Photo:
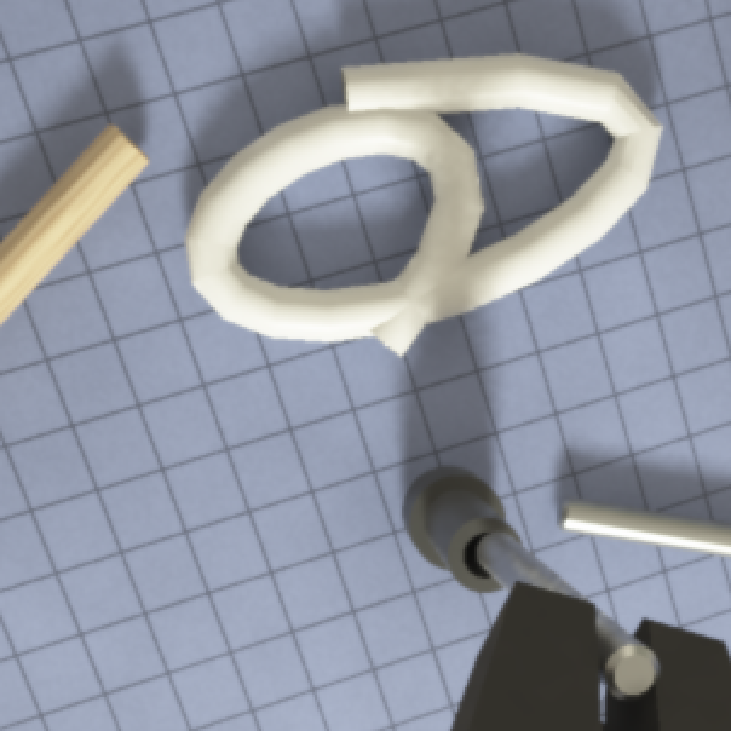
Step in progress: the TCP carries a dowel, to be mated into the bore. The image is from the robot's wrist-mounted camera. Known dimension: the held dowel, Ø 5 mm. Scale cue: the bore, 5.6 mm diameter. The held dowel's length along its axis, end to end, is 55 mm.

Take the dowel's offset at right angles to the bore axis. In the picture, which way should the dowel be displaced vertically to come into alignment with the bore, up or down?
Down
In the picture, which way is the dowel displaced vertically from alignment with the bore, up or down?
Up
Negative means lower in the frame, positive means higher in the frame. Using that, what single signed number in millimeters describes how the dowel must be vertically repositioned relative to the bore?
-1 mm
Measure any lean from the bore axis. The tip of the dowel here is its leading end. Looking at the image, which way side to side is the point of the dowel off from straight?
Left
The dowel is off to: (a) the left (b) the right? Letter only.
b
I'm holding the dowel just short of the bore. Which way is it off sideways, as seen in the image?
Right.
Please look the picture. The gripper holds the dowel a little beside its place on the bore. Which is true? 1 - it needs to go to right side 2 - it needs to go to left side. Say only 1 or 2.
2
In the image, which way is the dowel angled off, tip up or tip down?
Tip up
